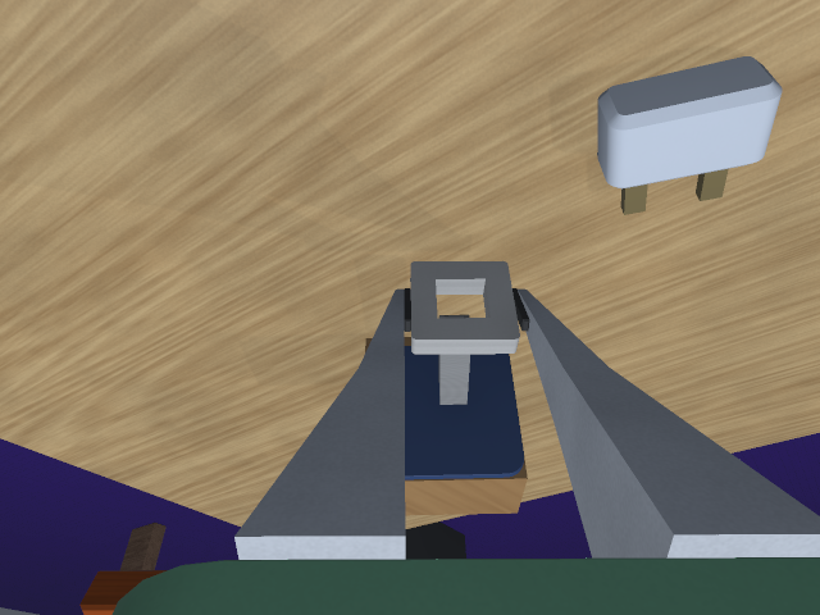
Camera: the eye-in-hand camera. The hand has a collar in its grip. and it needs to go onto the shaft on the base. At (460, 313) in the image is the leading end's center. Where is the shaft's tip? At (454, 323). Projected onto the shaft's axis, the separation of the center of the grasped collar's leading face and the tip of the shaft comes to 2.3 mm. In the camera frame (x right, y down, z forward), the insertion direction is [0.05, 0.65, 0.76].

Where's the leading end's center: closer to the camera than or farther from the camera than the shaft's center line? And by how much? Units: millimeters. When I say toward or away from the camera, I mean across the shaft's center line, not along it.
Farther, 2.4 mm
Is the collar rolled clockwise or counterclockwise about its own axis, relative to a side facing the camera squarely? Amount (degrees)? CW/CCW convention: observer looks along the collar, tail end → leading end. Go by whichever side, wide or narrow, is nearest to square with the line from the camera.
Counterclockwise, 9.1 degrees
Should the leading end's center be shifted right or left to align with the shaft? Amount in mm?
Left, 1.7 mm
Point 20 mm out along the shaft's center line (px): (456, 282)
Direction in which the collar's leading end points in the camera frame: [0.00, 0.65, 0.76]
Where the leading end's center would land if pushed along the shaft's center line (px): (460, 317)
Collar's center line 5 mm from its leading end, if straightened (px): (460, 303)
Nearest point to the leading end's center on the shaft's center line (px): (455, 319)
